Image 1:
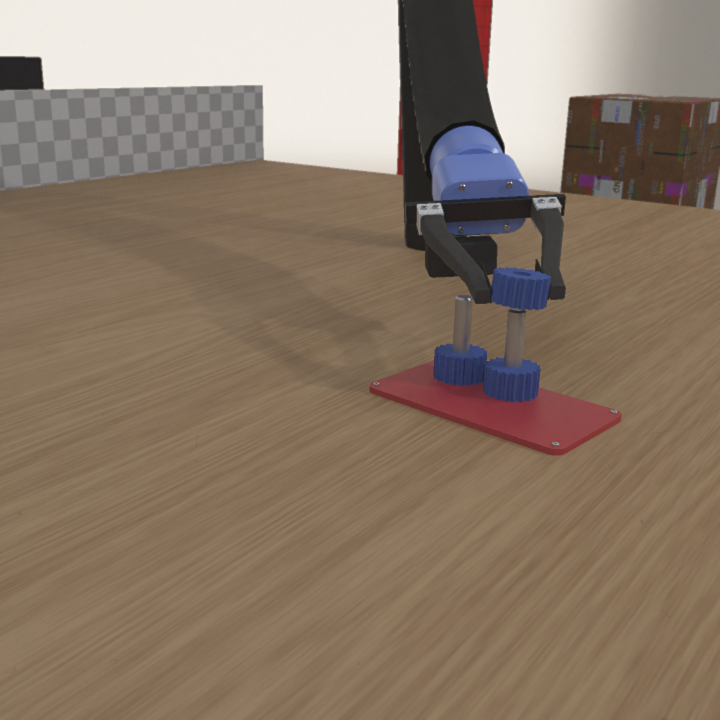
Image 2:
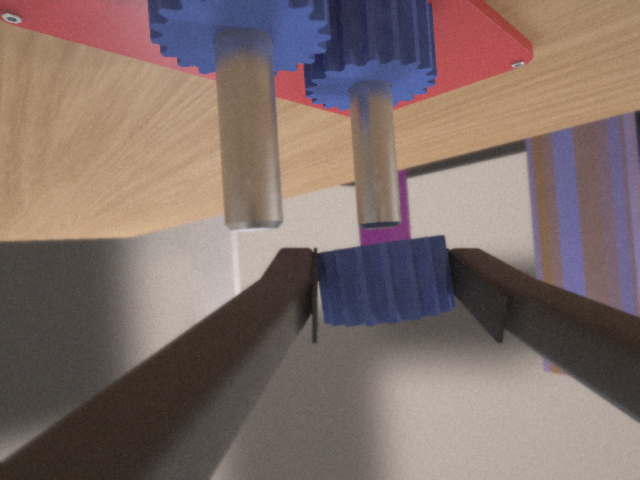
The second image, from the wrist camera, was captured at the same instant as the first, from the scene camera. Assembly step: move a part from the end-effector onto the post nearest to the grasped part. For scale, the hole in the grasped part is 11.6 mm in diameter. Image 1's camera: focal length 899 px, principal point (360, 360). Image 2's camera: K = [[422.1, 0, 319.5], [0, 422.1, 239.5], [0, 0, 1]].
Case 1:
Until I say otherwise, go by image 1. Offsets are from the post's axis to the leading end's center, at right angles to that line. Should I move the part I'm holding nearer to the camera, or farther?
I should move it farther.
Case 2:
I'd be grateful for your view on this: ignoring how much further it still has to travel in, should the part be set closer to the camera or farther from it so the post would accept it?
farther
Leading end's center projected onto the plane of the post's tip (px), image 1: (517, 309)
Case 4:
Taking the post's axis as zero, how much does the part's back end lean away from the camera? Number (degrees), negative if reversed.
2
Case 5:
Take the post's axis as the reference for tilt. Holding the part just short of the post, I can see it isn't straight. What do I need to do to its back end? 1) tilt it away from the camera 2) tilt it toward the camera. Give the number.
2
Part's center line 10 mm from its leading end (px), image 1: (520, 286)
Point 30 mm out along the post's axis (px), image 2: (387, 342)
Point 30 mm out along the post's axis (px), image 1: (521, 260)
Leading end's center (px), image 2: (377, 244)
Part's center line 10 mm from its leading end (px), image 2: (383, 281)
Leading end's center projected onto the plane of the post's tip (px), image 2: (376, 228)
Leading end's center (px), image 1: (517, 302)
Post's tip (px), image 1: (517, 308)
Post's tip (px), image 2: (379, 228)
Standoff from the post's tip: 4.3 mm
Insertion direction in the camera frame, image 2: [-0.07, -1.00, 0.03]
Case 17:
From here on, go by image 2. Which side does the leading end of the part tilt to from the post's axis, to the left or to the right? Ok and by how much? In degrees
4° left
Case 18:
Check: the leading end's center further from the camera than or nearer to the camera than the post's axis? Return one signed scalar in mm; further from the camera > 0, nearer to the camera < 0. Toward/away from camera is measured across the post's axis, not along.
1.7
